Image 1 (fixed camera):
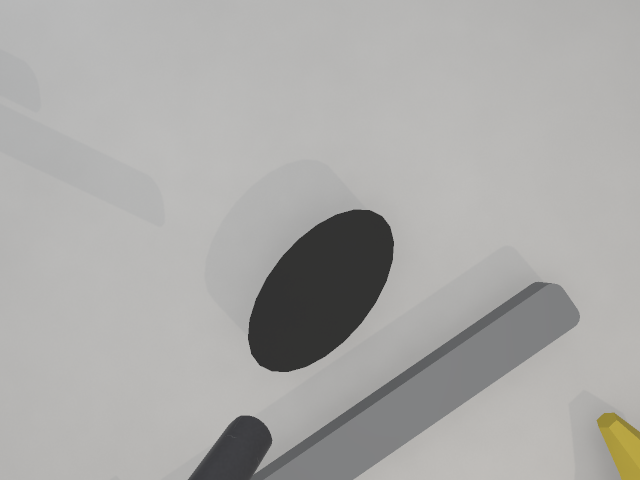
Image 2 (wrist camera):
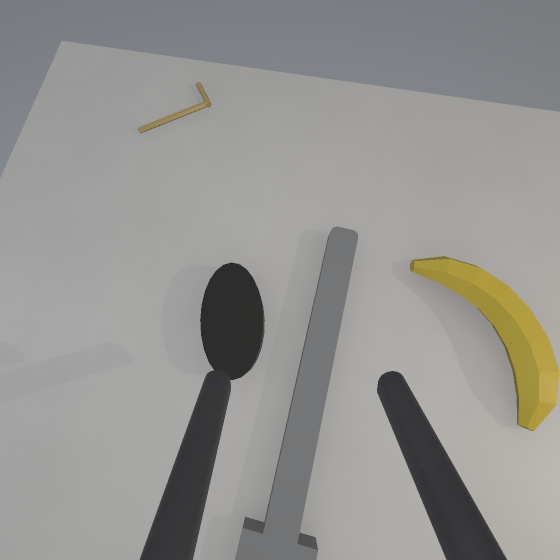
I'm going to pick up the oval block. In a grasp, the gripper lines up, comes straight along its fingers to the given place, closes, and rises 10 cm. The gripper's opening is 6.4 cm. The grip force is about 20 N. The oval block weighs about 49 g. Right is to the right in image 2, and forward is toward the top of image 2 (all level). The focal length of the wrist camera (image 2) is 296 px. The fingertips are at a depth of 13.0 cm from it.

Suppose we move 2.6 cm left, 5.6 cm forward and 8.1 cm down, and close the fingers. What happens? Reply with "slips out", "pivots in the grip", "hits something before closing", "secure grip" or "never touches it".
hits something before closing

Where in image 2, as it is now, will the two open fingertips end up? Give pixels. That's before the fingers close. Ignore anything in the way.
(216, 293) and (301, 293)
